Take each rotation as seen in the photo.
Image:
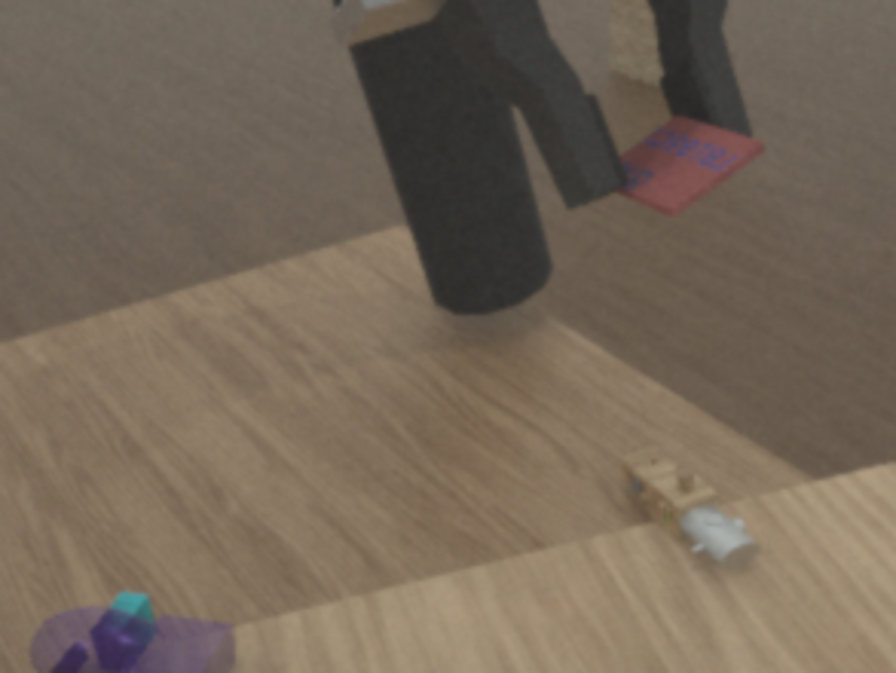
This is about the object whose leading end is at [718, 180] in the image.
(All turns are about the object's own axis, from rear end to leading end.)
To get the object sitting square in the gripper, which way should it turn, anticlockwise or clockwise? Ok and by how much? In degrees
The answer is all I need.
clockwise, 16°
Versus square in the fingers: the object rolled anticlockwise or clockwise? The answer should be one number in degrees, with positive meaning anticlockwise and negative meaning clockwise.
16
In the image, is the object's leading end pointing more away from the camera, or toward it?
toward
